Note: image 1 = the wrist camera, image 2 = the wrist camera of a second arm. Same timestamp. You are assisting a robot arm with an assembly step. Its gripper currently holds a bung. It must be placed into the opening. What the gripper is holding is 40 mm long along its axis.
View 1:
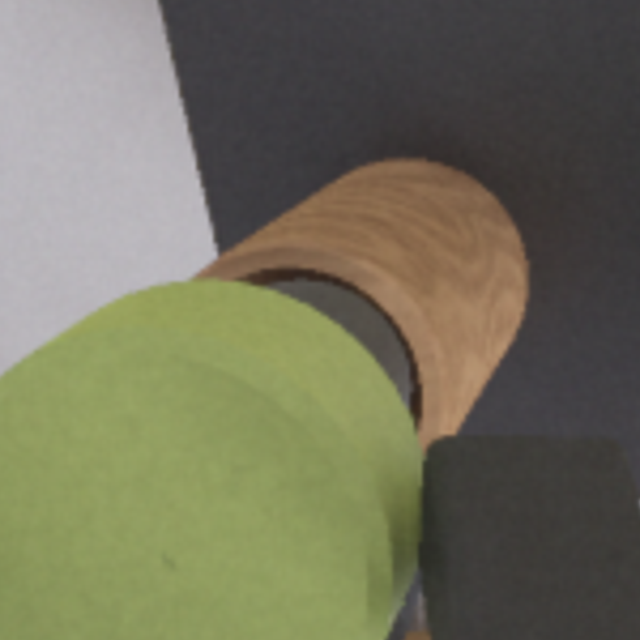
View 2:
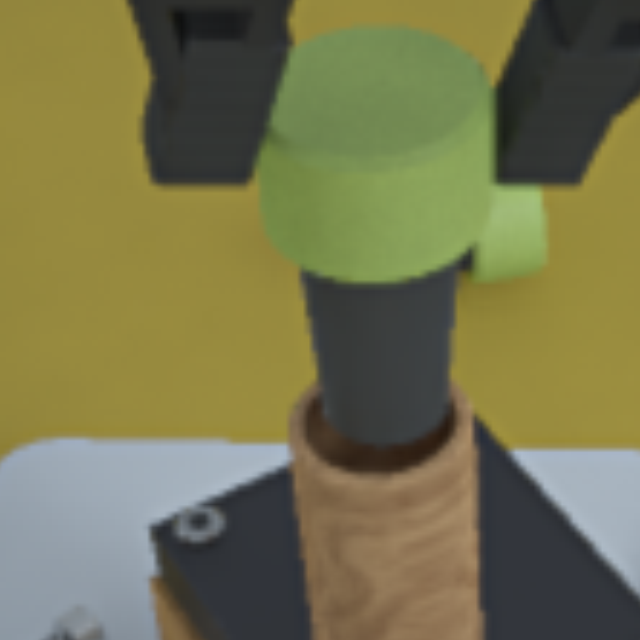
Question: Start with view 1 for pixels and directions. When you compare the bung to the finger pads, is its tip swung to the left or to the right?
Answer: right

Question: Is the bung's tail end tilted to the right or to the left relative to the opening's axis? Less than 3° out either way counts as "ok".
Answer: ok

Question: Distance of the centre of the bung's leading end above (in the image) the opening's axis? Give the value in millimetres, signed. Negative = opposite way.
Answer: 1.1

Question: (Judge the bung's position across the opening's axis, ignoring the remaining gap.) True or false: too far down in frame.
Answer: False
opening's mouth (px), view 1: (292, 397)
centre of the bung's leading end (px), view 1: (304, 386)
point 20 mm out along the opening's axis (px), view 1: (215, 475)
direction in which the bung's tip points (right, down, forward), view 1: [0.25, -0.27, 0.93]
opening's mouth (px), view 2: (379, 420)
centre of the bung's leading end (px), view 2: (385, 401)
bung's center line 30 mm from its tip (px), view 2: (374, 174)
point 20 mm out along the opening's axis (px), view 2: (367, 276)
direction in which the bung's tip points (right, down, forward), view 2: [0.07, 0.61, 0.79]
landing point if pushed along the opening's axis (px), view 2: (386, 411)
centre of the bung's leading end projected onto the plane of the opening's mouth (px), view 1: (308, 381)

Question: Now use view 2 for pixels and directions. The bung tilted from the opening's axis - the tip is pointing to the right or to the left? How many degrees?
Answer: left, 1.4°
